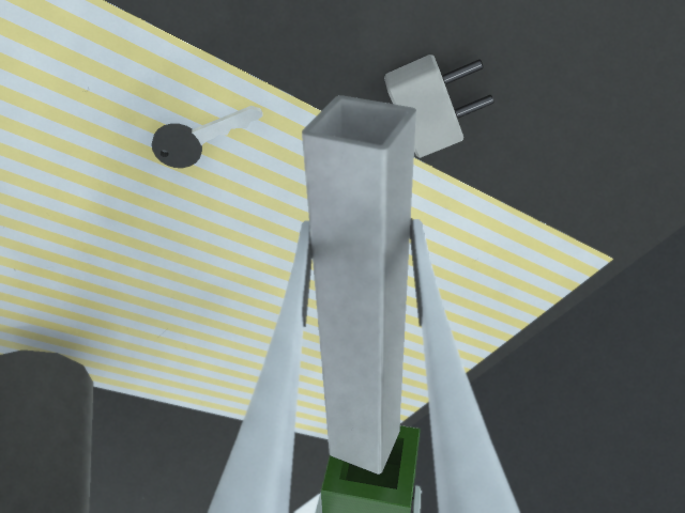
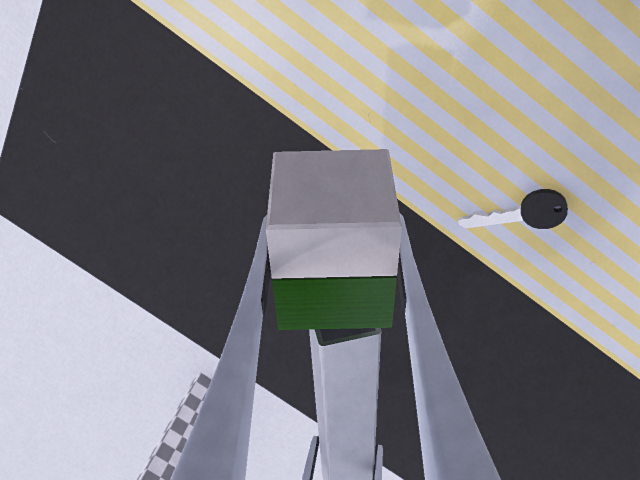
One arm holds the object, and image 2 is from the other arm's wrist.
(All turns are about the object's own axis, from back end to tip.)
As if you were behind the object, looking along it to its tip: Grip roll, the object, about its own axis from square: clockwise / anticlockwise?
Clockwise

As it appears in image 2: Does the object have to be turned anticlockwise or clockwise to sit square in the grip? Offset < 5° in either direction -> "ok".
Clockwise

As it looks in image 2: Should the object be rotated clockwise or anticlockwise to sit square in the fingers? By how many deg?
Clockwise, 23°
